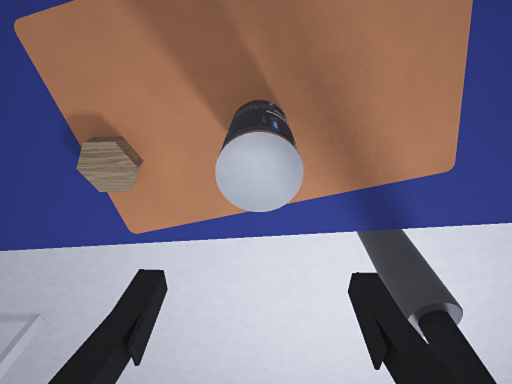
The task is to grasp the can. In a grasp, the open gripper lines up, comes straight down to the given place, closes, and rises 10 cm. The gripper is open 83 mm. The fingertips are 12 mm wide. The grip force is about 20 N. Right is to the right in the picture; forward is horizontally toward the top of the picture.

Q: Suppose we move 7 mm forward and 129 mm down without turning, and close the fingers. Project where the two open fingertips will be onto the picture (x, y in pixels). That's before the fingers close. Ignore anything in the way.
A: (210, 158) and (307, 159)

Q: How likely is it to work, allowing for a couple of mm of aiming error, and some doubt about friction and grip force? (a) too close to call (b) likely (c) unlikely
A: b

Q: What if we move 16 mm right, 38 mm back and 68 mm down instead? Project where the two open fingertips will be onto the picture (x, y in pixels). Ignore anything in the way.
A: (223, 246) and (336, 248)

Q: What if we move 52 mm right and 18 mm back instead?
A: (278, 307) and (451, 310)

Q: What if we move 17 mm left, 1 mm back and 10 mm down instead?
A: (138, 264) and (307, 267)

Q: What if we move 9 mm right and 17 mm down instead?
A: (193, 253) and (357, 256)

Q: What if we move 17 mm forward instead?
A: (159, 250) and (356, 252)

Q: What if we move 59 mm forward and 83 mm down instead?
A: (191, 107) and (326, 108)

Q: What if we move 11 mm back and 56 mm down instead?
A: (194, 226) and (322, 227)
